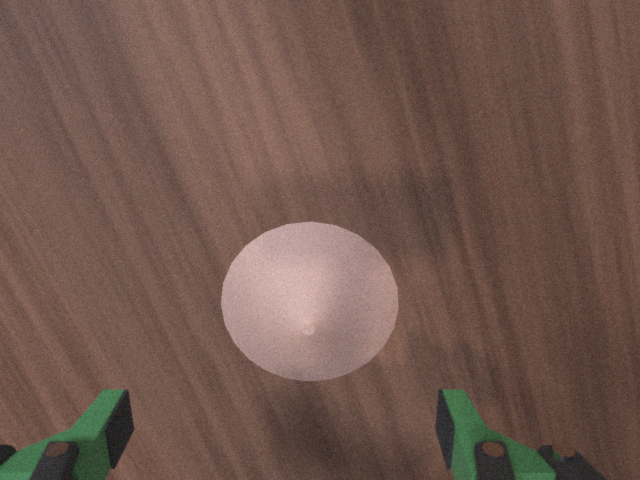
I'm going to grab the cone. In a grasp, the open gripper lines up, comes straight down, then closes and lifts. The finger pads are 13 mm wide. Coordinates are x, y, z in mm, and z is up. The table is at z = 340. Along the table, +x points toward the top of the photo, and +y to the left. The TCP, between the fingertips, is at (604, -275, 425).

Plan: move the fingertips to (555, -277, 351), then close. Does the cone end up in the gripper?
No

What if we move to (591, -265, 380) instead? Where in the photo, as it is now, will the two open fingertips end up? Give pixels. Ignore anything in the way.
(150, 358) and (379, 357)

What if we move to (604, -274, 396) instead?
(161, 350) and (416, 350)

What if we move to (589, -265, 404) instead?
(128, 404) and (386, 404)
